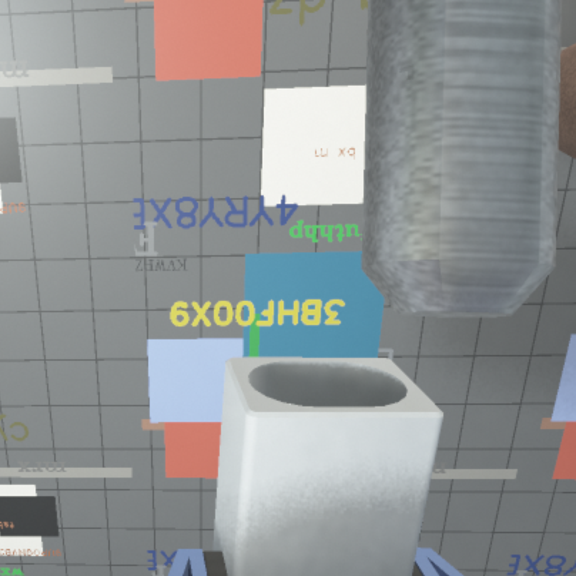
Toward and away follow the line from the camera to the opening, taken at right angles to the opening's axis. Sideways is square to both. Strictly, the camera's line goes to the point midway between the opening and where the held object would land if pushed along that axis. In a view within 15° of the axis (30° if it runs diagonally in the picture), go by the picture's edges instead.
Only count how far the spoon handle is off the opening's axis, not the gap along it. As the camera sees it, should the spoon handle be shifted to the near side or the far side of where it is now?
the far side
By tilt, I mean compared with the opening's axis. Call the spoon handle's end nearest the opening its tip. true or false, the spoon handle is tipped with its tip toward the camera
true
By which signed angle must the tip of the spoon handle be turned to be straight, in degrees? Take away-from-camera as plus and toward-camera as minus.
+20.7°
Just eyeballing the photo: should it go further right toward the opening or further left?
It should go further left.
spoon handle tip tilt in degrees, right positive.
7.0
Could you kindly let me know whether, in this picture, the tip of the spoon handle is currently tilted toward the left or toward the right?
The tip is tilted toward the right.
